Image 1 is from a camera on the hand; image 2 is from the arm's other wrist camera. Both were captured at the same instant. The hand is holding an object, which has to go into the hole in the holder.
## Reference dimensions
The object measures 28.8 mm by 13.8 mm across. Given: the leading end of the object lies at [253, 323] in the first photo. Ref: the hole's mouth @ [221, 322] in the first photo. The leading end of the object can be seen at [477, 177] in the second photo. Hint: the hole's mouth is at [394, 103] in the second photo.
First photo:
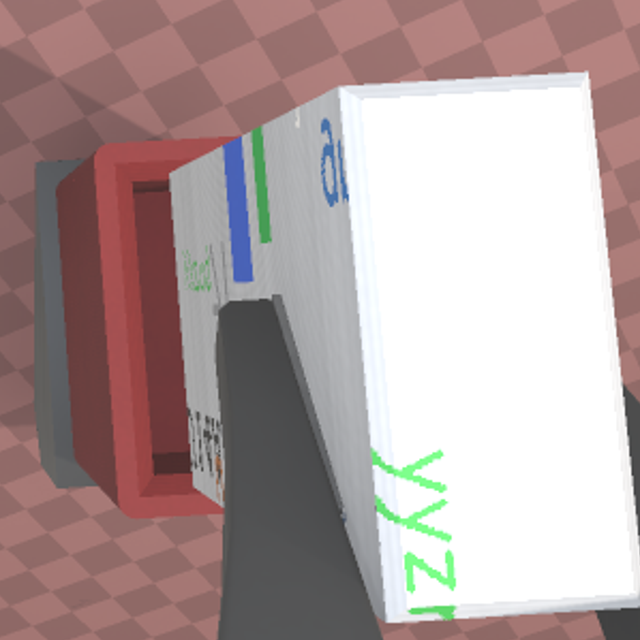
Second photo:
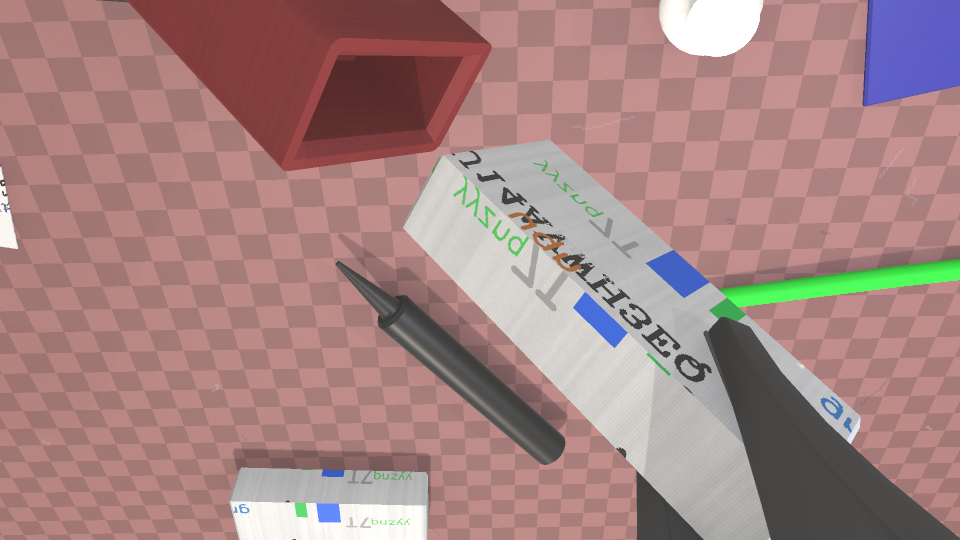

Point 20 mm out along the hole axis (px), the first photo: [259, 325]
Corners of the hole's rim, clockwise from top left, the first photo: [134, 180], [285, 171], [310, 467], [156, 477]
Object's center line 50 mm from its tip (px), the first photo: [410, 335]
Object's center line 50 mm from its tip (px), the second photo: [716, 406]
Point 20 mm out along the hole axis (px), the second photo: [472, 179]
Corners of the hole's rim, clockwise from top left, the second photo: [344, 62], [470, 63], [432, 135], [307, 149]
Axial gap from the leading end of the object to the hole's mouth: 20.4 mm
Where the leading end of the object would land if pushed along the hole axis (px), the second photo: [396, 100]
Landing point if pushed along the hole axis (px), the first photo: [215, 320]

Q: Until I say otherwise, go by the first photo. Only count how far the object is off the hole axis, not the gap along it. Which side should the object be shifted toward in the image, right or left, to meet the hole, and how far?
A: Right, 0.6 mm

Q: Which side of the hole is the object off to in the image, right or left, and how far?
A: Left, 0.6 mm

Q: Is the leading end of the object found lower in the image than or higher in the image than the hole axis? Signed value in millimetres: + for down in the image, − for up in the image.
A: -0.2
